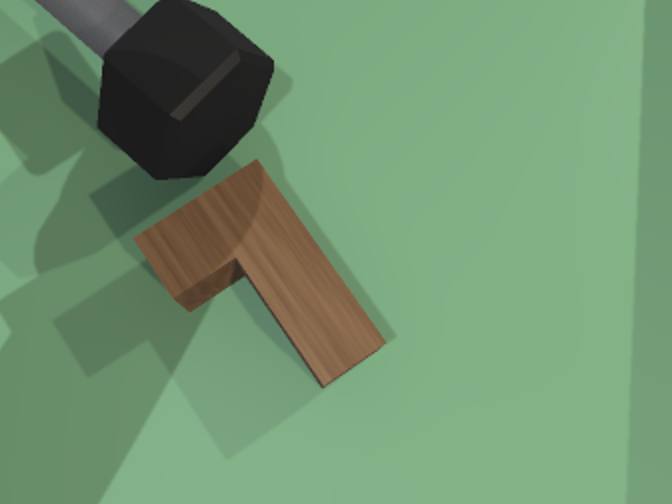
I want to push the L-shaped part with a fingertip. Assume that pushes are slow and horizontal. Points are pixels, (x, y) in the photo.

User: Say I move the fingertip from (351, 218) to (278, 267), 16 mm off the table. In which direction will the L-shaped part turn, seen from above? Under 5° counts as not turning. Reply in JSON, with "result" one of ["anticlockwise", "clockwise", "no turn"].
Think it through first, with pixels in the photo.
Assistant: In the photo, it goes mostly left.
The center of mass is at (266, 273).
The push's line passes through the center of mass.
Pushing left, through the center of mass, slides it with almost no turn.
Answer: {"result": "no turn"}
